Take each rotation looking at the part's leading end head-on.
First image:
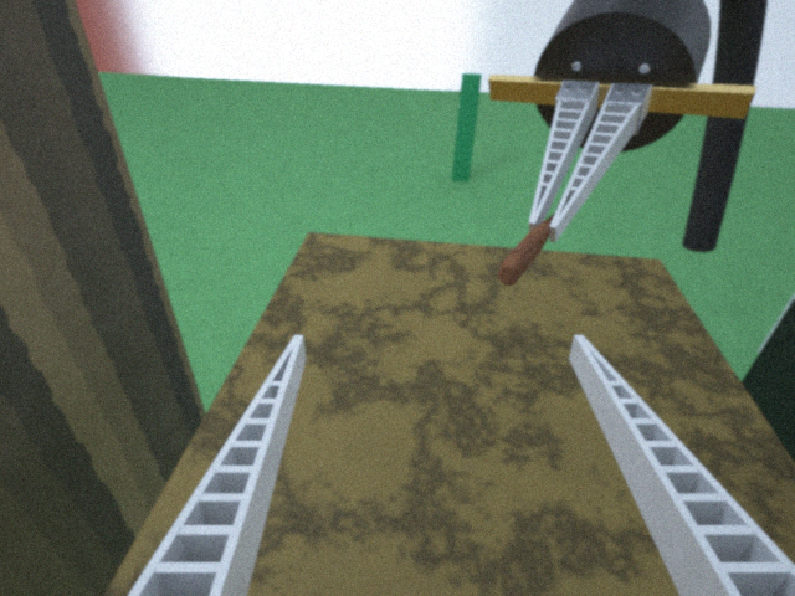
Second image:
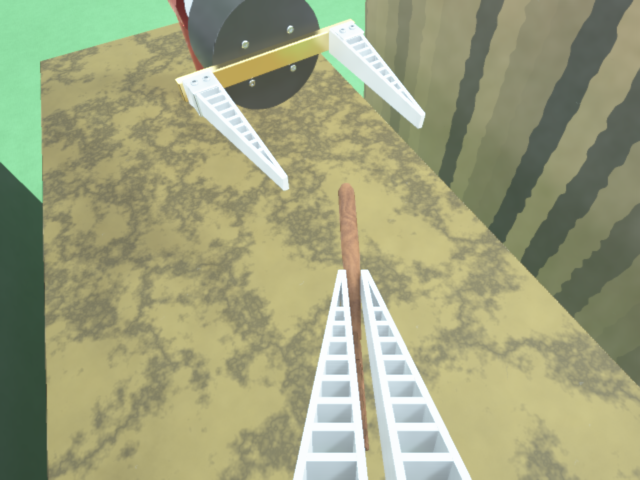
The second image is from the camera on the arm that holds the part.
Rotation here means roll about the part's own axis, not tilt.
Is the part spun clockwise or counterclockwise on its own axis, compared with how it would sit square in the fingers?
Clockwise
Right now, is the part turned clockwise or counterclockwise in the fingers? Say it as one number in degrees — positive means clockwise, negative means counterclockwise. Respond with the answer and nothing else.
10
